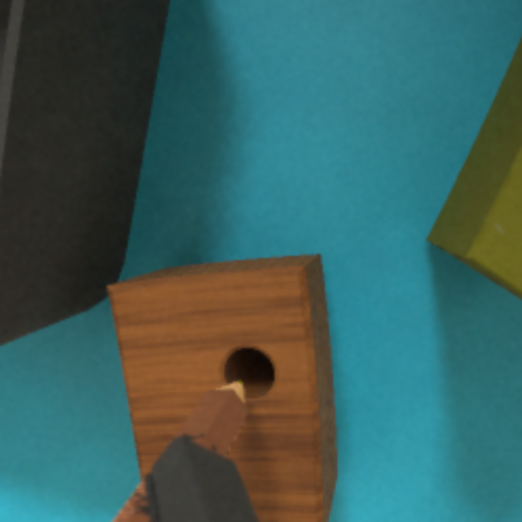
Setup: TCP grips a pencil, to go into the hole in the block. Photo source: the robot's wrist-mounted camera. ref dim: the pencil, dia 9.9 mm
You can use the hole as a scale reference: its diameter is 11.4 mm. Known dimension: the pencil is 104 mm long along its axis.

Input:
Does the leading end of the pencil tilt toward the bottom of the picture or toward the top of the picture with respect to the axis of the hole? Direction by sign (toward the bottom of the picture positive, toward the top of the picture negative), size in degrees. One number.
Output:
-5
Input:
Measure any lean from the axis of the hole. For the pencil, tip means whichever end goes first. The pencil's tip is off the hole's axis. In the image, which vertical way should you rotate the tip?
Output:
Down
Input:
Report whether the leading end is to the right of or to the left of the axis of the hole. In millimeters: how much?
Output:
0 mm
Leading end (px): [240, 383]
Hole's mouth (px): [248, 374]
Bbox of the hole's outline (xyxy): [222, 348, 274, 399]
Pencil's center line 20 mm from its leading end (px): [218, 419]
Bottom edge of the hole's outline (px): [245, 399]
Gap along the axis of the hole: 6 mm
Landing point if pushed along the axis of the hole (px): [246, 376]
